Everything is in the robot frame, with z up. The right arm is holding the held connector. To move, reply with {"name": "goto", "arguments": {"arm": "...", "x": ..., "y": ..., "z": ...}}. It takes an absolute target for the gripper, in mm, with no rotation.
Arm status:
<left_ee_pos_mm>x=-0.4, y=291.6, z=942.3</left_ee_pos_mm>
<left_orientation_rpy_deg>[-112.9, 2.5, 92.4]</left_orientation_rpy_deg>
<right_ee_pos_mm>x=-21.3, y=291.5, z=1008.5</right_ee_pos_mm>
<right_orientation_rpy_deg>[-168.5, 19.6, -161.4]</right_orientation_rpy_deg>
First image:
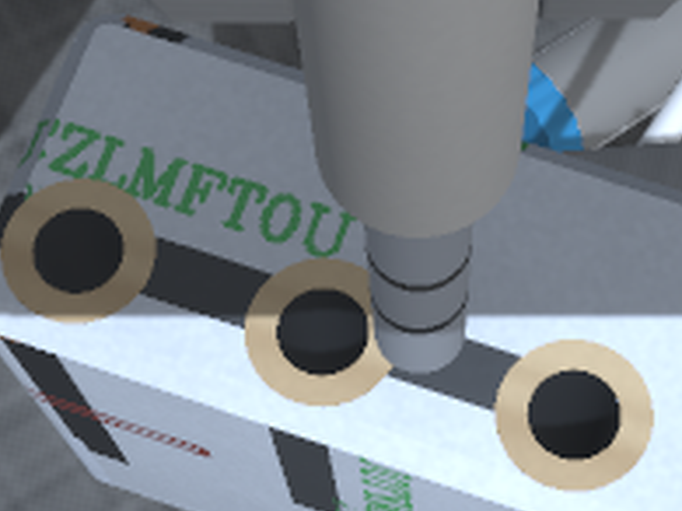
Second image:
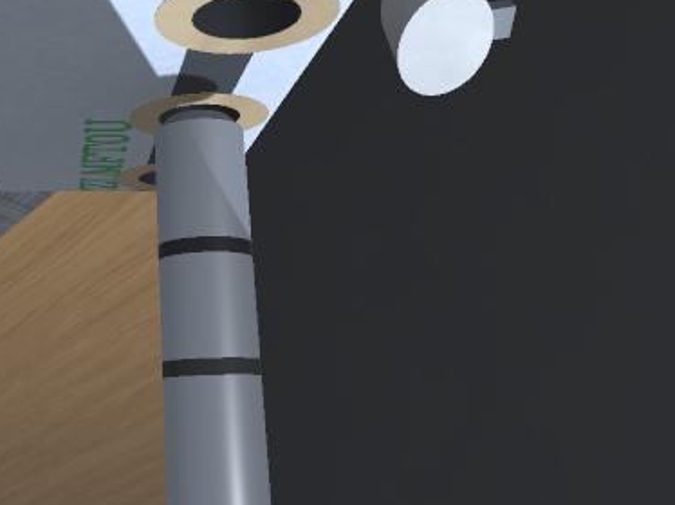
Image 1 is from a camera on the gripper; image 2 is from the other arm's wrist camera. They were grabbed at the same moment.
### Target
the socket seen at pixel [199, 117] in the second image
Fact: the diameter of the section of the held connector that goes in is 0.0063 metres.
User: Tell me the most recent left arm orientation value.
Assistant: [-112.9, 2.5, 92.4]
